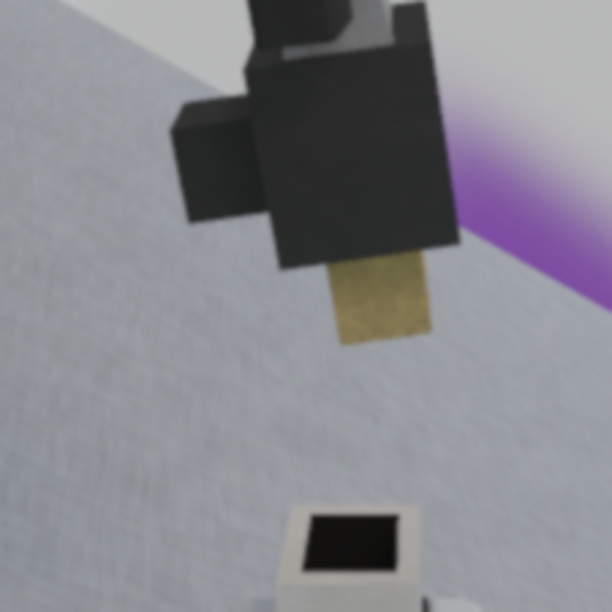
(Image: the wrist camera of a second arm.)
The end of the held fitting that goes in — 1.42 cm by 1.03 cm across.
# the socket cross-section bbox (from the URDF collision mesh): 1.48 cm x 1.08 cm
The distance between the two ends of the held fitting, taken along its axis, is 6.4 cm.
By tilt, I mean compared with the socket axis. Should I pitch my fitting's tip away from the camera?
No.
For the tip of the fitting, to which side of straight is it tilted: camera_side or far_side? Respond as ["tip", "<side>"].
["tip", "far_side"]
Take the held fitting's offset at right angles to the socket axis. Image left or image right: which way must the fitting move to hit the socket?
Image left
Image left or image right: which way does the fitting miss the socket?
Image right
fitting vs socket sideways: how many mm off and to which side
4 mm, right
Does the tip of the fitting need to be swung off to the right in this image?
No.
